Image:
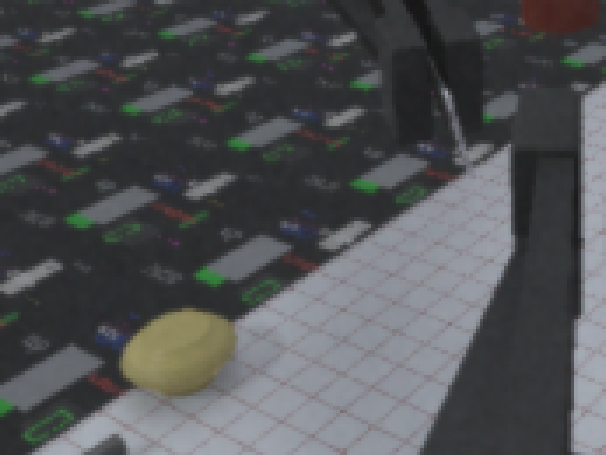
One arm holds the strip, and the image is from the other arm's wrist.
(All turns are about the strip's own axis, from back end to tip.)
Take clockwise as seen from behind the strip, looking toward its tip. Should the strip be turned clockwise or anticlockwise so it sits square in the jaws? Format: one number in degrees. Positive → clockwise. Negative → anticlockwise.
-12

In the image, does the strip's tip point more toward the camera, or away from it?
Toward

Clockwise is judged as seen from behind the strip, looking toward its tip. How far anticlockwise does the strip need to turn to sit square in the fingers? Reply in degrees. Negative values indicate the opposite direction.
12

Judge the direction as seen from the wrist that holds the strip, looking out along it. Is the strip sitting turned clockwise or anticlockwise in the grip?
Clockwise
